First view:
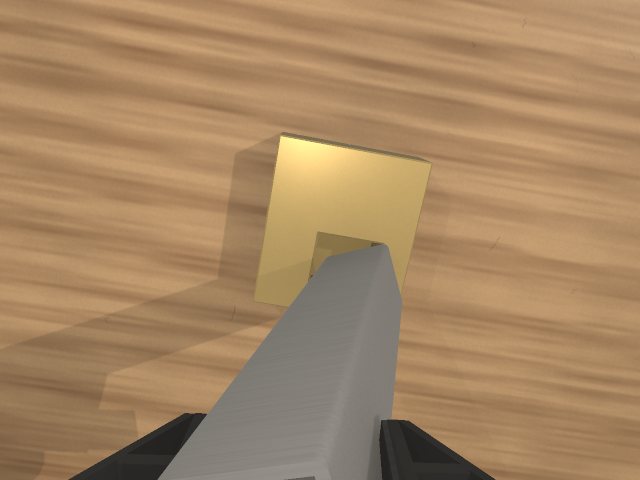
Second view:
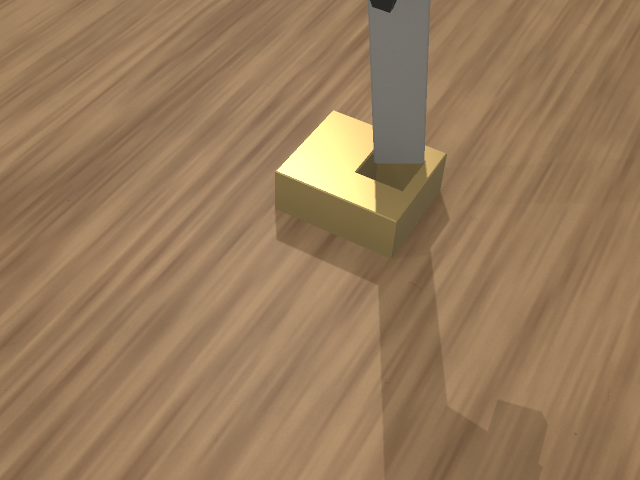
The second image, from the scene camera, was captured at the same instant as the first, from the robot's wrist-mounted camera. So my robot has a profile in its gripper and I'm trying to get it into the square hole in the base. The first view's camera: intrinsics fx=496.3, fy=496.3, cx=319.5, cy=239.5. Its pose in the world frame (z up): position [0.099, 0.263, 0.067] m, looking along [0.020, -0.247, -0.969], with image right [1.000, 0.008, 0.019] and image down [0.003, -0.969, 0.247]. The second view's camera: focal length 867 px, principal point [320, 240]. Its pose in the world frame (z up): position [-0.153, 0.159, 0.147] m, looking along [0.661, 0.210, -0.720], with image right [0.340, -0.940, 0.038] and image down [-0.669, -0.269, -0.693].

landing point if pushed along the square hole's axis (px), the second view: [397, 159]
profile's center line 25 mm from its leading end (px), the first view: [353, 308]
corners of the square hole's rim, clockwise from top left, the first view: [318, 233], [382, 244], [368, 303], [307, 293]
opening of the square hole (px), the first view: [344, 269]
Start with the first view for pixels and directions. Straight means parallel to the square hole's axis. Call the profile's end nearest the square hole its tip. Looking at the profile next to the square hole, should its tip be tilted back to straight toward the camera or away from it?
Its tip should be tilted back toward the camera.
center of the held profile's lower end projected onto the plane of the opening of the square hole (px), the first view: [360, 273]
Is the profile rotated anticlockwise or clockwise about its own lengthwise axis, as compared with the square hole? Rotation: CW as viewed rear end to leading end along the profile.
anticlockwise
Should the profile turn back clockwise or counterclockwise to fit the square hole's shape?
clockwise
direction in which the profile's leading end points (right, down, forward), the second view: [0.08, 0.55, 0.83]
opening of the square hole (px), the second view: [390, 166]
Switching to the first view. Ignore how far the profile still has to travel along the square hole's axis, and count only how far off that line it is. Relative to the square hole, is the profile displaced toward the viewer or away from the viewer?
Away from the viewer
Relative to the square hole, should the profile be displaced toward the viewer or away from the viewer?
Toward the viewer
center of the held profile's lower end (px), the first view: [363, 281]
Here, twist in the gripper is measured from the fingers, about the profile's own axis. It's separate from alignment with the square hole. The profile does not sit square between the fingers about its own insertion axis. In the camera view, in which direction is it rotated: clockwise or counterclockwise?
Counterclockwise
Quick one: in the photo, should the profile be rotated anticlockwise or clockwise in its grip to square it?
It should be rotated clockwise in its grip.
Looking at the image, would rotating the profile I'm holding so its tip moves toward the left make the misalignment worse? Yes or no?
No
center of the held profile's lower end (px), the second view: [399, 144]
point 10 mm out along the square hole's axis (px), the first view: [346, 279]
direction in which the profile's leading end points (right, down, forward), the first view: [0.19, -0.20, 0.96]
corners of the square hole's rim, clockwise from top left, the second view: [379, 144], [423, 161], [402, 190], [356, 171]
